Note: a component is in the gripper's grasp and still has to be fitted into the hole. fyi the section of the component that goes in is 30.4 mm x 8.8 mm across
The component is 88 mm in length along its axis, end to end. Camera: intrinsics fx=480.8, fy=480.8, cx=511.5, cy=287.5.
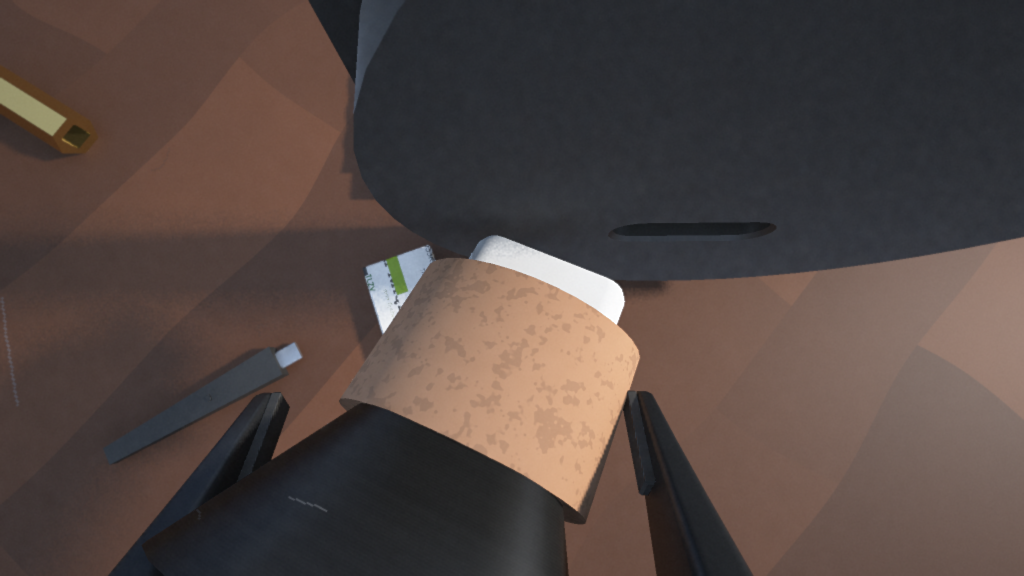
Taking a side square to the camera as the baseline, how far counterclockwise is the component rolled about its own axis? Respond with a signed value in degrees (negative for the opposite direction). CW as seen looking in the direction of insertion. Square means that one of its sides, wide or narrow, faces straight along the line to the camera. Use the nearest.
8
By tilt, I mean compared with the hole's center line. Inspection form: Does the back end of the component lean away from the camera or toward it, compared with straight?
The back end leans 27° toward the camera.
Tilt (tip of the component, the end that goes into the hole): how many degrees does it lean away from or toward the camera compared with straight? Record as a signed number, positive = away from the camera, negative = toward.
27°
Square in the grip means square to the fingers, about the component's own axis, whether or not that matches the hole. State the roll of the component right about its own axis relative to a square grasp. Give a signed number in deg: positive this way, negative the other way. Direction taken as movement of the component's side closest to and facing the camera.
3
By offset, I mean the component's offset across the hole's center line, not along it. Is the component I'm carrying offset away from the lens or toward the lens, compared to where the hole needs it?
It's offset toward the lens.
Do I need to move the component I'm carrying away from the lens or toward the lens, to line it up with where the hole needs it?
I need to move it away from the lens.
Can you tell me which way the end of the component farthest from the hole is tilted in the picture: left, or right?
Left
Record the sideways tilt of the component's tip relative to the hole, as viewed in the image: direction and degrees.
Right, 19°
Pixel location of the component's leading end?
(551, 269)
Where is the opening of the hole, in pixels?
(690, 232)
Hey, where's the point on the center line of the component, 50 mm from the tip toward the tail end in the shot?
(422, 531)
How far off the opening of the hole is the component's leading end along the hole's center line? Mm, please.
9.4 mm
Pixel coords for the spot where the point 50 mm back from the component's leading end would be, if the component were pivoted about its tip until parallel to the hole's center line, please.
(556, 548)
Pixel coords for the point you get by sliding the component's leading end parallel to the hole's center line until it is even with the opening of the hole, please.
(550, 223)
